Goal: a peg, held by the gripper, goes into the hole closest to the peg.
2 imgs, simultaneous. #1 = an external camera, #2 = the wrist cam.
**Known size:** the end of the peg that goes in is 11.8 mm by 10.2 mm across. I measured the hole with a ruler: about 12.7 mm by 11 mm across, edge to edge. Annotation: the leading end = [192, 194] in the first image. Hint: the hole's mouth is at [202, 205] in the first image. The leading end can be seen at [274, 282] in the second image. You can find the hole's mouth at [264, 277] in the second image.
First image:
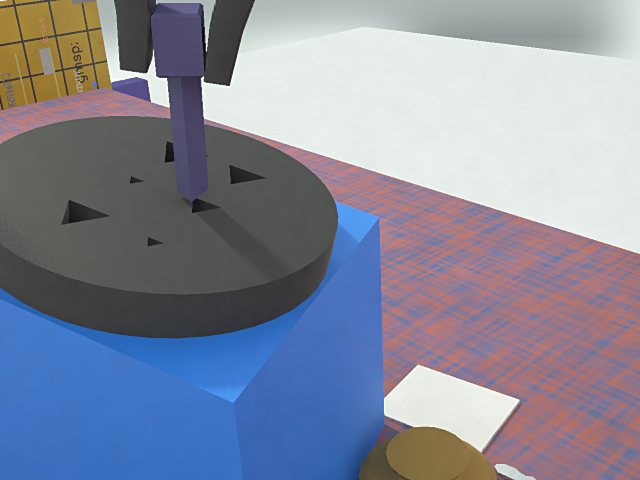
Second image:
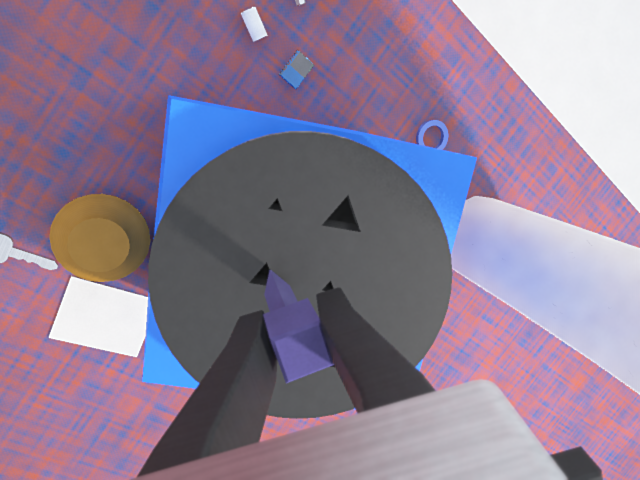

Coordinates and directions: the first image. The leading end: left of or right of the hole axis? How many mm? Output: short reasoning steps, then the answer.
Leading end at [192, 194], hole at [202, 205]
Gap along the axis ≈ 2.9 mm
Pushed straight in, it lands at [191, 200]
Its miss has a component of 11.0 px left
Scale that way ≈ 2.69 px/mm
Offset = 11.0 / 2.69 = 4.1 mm
Answer: Left, 4.1 mm
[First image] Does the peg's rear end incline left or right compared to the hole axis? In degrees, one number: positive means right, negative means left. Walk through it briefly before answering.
Leading end at [192, 194]
50 mm back along its center line: [181, 64]
If it were straight, that would be at [206, 66]
The difference has a component of 24.7 px left
At about 2.98 px/mm, that's 24.7 / 2.98 = 8.3 mm
Its rear end leans asin(8.3 / 50) = 10° that way, so its leading end points right
Answer: -10
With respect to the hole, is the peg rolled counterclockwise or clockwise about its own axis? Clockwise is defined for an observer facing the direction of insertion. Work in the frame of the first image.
Counterclockwise
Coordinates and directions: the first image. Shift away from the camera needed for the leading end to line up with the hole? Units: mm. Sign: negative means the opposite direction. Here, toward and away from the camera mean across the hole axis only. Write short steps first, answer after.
The first image: leading end at [192, 194], hole at [202, 205]
The second image: leading end at [274, 282], hole at [264, 277]
Let g be the gap along the axis, d the offset away from the first image's camera, and s the offset to the right in the first image
s ≈ -4.1 mm
In the first image it looks 3.9 mm out along the axis: 0.87 g + 0.49 d = 3.9
In the second image it looks 1.6 mm out along the axis: 0.34 g + 0.83 d + 0.43 s = 1.6
Solving: g = 2.9 mm, d = 2.9 mm
Answer: -2.9
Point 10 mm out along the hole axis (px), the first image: [204, 182]
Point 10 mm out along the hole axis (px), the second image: [262, 285]
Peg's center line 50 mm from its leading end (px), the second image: [293, 328]
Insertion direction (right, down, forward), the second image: [-0.06, -0.26, 0.96]
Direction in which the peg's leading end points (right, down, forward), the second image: [-0.22, -0.22, 0.95]
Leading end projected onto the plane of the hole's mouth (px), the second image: [274, 280]
